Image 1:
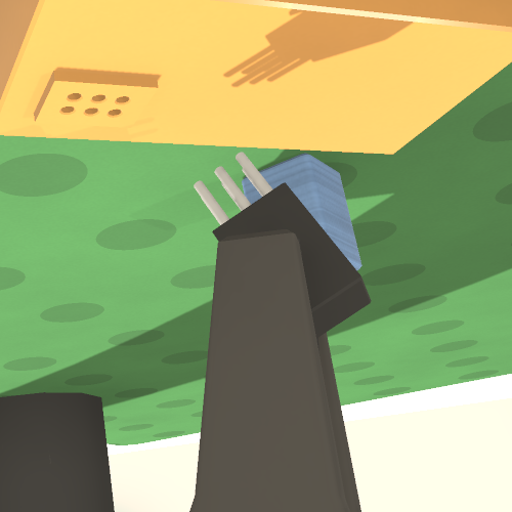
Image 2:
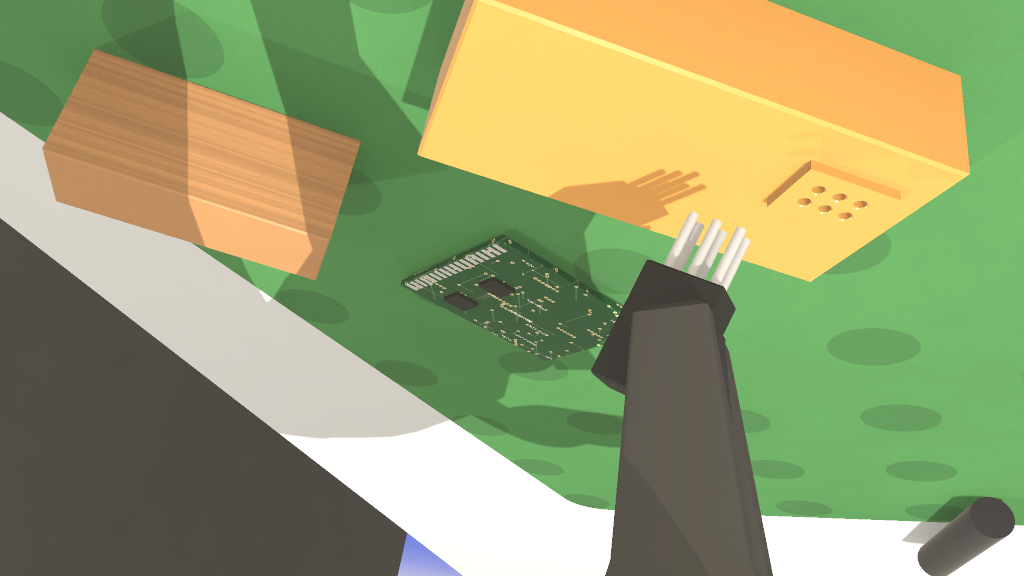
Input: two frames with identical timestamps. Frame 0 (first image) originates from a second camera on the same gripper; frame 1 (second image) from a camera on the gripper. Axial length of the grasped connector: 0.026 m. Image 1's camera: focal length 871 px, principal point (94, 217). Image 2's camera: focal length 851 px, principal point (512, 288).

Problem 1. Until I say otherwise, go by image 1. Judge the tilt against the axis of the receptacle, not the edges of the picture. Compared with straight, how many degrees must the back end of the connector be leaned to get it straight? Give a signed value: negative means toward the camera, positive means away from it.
+15°
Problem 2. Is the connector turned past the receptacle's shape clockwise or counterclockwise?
counterclockwise
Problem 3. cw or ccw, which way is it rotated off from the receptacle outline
ccw
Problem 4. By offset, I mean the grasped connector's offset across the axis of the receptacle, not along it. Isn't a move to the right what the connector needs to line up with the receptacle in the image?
No
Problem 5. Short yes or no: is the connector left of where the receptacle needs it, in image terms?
No
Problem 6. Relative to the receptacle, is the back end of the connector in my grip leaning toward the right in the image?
Yes
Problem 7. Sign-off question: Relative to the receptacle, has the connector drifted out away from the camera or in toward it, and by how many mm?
Out away from the camera, 7.7 mm
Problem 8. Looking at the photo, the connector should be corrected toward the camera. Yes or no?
Yes
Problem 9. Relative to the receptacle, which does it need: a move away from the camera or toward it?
toward
